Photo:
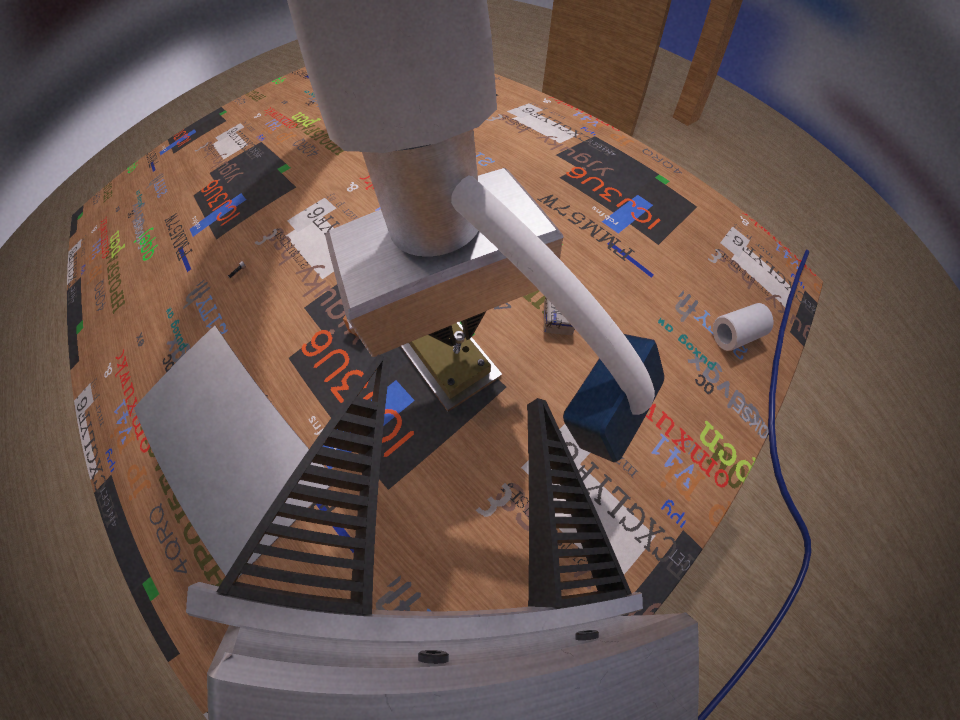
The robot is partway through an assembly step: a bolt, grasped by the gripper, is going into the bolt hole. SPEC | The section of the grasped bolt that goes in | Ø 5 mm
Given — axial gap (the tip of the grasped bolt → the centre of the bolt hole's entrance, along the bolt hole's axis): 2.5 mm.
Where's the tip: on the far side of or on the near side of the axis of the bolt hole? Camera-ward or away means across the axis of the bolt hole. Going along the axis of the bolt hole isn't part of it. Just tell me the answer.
Near side
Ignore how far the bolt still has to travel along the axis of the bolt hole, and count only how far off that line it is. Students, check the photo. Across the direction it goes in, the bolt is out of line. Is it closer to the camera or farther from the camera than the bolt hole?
Closer
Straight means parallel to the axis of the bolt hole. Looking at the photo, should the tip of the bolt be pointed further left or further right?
It should be pointed further right.
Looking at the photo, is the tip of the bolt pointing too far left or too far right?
It's pointing too far left.
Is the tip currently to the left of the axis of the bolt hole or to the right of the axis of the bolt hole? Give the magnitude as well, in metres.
0.007 m left
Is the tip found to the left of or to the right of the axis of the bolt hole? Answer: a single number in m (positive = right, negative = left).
-0.007
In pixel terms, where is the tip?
[456, 350]
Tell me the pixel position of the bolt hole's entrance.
[465, 349]
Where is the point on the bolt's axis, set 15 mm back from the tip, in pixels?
[458, 340]
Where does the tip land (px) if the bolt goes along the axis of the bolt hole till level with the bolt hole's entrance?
[456, 352]
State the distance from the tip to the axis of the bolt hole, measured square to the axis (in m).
0.007
